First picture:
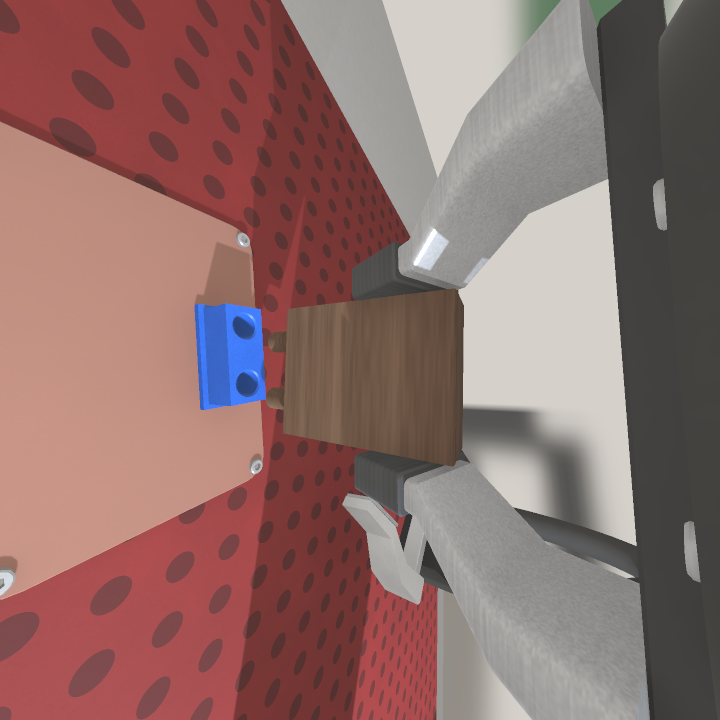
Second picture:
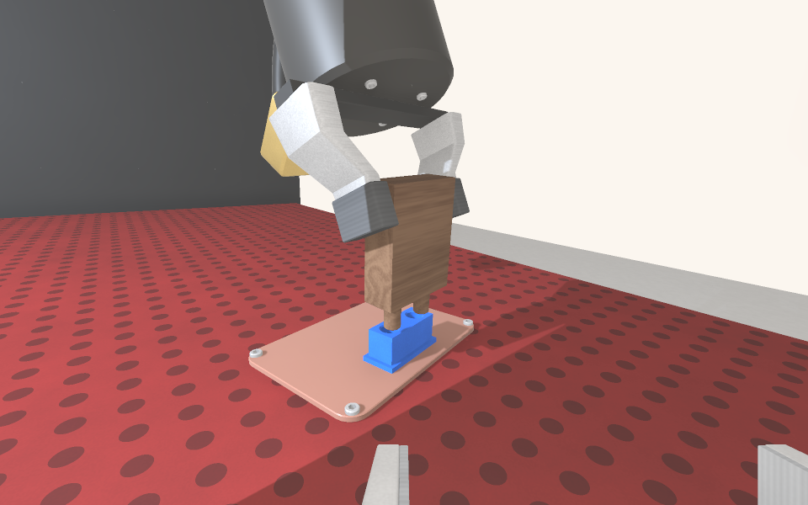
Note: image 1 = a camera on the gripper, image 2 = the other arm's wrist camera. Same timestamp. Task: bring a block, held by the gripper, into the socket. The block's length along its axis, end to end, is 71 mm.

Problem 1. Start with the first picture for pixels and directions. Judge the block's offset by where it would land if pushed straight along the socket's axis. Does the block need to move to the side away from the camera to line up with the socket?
No

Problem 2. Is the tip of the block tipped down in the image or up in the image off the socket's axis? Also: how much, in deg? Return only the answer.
3° up

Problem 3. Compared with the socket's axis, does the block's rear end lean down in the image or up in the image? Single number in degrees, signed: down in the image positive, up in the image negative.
+3

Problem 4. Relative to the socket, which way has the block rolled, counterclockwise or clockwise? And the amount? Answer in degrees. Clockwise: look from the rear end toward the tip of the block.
4° clockwise

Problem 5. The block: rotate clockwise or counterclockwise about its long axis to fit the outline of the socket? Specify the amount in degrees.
4° counterclockwise

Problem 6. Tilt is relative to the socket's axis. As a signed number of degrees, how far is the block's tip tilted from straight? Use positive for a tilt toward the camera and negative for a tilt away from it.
+3°

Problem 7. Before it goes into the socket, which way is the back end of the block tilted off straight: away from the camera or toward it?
The back end is tilted 3° away from the camera.

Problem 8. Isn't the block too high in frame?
No

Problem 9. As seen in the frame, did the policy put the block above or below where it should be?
Below

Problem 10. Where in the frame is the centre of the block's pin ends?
[274, 369]

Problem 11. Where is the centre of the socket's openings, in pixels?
[246, 354]

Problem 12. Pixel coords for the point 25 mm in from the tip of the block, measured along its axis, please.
[323, 371]

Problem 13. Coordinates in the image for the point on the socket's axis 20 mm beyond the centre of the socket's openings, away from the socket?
[281, 351]

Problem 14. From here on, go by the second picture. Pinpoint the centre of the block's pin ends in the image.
[407, 318]

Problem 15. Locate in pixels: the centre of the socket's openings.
[402, 321]

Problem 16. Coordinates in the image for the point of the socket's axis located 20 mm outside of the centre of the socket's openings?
[403, 286]

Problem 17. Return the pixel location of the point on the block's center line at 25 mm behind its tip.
[409, 273]

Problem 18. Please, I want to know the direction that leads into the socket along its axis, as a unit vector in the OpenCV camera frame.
[-0.03, 0.97, 0.25]

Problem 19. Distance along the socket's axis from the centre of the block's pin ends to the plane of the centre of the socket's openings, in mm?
6 mm

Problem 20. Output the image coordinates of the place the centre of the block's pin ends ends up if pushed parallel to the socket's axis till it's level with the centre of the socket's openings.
[406, 329]

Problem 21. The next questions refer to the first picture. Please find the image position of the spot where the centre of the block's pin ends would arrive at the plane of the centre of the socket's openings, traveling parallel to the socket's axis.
[264, 370]

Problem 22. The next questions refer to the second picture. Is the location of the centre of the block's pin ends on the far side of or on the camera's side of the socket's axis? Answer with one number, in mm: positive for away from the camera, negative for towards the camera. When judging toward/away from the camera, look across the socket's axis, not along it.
-10

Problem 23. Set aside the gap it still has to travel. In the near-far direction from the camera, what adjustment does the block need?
Move it farther from the camera.
